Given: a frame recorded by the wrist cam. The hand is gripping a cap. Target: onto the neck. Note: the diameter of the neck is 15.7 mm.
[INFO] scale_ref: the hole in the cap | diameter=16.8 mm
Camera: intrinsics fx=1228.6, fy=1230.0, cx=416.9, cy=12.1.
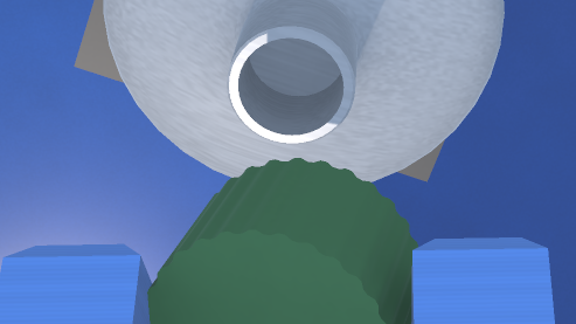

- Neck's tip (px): [291, 87]
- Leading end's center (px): [308, 263]
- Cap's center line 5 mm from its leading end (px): [294, 291]
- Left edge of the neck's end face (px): [226, 78]
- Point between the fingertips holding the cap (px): [286, 279]
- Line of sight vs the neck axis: 23°
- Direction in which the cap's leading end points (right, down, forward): [0.18, -0.32, 0.93]
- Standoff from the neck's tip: 34.9 mm
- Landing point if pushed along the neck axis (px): [324, 114]
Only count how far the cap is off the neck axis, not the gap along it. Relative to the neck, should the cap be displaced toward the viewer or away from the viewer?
Toward the viewer
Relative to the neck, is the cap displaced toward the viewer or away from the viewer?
Away from the viewer
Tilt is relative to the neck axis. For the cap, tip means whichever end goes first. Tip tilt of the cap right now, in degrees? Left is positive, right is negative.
-12°
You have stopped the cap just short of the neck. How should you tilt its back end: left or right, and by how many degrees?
Right, 12°
